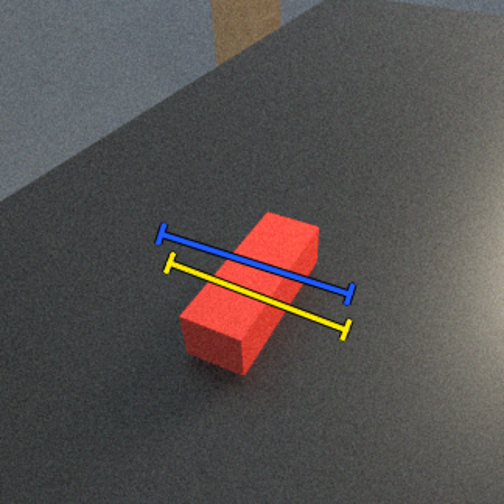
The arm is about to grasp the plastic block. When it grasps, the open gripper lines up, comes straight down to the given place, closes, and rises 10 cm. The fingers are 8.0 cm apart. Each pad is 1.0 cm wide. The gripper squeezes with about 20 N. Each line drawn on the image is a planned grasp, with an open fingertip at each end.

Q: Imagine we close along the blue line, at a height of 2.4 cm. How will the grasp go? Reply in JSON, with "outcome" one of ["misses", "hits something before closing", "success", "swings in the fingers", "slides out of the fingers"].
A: {"outcome": "misses"}
